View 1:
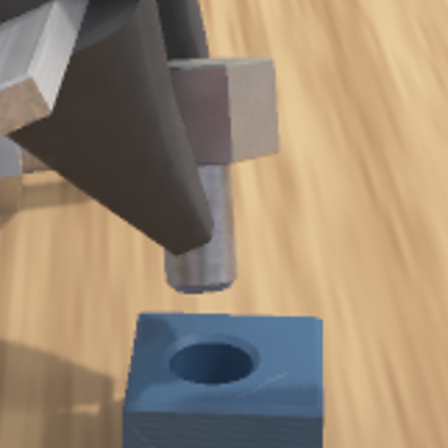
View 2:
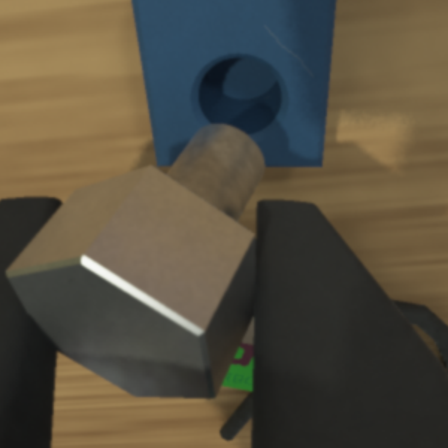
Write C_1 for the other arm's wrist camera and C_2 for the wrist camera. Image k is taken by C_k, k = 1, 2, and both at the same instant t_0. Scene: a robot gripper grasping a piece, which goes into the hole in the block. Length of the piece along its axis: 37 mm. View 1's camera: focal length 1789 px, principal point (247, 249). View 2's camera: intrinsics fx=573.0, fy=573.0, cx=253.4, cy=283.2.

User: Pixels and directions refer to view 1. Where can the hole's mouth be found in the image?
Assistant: (211, 358)
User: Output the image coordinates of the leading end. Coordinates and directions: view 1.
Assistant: (202, 288)
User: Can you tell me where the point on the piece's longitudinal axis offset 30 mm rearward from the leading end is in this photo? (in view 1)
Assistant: (189, 106)
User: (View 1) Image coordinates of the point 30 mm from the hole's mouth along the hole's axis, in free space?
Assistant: (213, 197)
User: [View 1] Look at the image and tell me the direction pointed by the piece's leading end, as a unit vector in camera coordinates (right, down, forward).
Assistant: [0.07, 0.99, 0.15]
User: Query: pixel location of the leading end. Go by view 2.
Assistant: (231, 151)
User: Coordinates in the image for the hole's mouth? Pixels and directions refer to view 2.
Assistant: (239, 101)
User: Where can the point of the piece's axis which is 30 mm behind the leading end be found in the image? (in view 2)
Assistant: (140, 296)
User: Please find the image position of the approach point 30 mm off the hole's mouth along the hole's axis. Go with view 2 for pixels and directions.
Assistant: (230, 213)
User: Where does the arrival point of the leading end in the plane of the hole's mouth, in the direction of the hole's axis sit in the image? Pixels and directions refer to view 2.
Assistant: (235, 110)
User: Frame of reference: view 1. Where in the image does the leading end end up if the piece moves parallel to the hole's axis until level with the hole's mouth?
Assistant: (202, 355)
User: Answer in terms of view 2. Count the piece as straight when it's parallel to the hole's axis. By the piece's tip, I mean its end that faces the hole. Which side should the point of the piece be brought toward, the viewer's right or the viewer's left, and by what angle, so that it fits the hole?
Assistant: The viewer's left, 19°
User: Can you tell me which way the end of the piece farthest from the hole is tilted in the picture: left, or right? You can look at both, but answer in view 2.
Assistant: Left
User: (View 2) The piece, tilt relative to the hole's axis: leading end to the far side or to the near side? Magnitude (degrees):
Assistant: near side, 8°
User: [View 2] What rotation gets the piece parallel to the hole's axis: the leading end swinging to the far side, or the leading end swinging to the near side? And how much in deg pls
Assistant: far side, 8°
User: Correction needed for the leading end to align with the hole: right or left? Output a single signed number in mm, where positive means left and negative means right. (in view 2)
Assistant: -0.6
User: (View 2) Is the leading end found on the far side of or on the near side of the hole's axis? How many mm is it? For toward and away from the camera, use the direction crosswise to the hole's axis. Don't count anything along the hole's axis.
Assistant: far side, 1.7 mm
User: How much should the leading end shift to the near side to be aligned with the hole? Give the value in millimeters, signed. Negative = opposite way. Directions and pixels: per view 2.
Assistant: 1.7
